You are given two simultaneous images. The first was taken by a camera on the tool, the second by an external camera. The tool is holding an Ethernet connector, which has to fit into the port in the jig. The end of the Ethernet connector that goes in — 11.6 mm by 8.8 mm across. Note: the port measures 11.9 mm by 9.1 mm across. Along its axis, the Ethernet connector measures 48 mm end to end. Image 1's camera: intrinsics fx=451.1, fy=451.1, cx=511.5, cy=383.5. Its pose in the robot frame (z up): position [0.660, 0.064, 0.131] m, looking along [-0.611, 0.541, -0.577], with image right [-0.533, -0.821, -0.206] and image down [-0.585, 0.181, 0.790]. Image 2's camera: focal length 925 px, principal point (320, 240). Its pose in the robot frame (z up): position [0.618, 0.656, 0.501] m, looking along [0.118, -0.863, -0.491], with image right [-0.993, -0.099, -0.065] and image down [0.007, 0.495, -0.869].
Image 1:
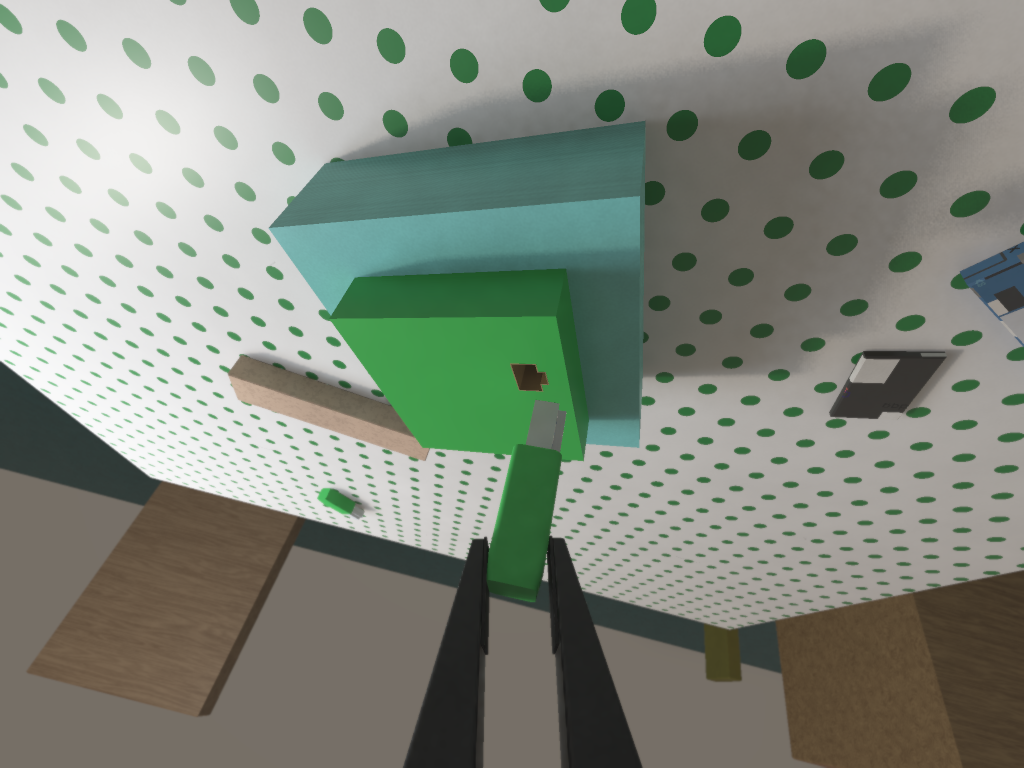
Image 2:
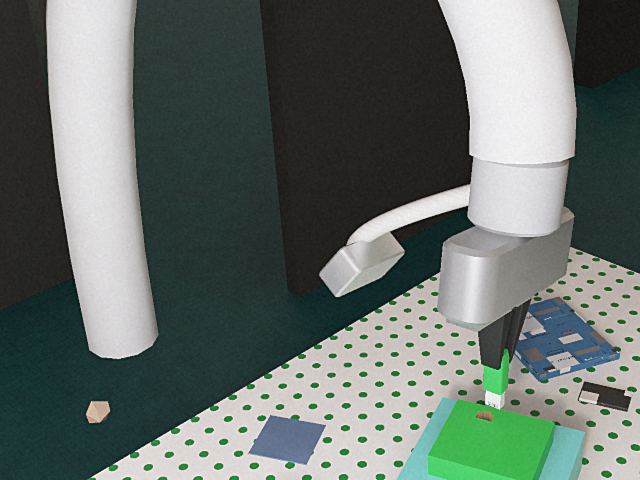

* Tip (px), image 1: (546, 412)
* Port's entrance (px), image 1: (527, 377)
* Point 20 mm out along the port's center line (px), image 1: (512, 437)
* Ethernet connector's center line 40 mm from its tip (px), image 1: (518, 555)
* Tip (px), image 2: (494, 404)
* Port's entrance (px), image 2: (484, 416)
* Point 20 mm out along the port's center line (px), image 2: (485, 394)
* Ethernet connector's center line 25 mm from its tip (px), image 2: (495, 376)
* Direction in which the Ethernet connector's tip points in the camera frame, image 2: [0.06, 0.87, 0.49]
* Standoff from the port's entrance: 8.0 mm
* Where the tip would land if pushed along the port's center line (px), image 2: (494, 413)
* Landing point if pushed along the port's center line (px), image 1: (551, 389)
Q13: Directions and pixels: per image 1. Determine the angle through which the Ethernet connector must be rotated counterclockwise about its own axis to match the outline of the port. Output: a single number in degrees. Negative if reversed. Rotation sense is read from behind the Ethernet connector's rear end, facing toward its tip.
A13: 11.5
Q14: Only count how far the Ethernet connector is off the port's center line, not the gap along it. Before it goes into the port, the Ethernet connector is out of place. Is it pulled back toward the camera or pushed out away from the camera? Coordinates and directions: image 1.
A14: Pushed out
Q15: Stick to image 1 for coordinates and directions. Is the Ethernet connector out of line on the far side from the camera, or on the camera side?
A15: On the far side from the camera, 3.4 mm.
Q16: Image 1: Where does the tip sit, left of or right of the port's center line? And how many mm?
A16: Right, 7.5 mm
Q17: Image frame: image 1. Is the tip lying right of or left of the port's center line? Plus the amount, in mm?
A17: Right, 7.5 mm
